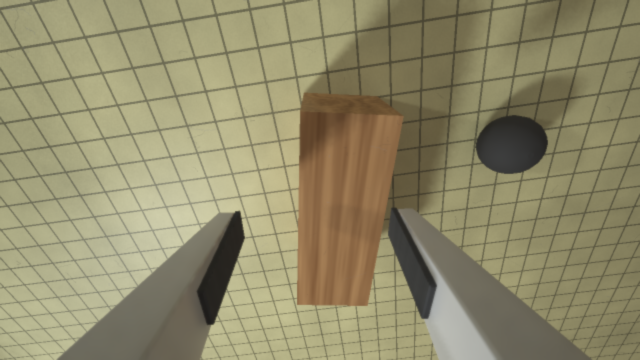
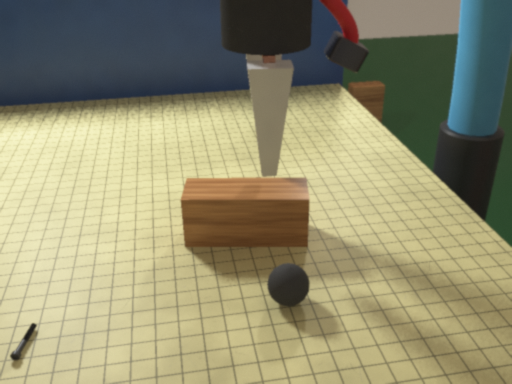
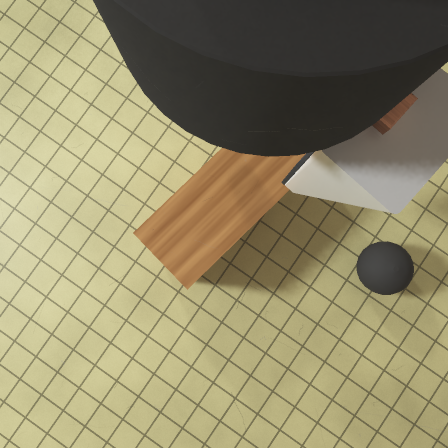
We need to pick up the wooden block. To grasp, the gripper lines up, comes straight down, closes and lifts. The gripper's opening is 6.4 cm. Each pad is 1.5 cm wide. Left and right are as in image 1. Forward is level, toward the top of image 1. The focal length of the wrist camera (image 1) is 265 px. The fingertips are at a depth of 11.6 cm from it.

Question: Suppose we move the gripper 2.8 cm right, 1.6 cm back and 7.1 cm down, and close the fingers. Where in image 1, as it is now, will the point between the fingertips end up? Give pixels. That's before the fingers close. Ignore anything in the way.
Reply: (355, 181)

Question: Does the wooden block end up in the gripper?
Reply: No

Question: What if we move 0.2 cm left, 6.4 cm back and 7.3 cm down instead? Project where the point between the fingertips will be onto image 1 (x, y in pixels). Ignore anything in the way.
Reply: (312, 234)

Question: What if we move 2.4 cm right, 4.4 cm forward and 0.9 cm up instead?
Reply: (386, 130)
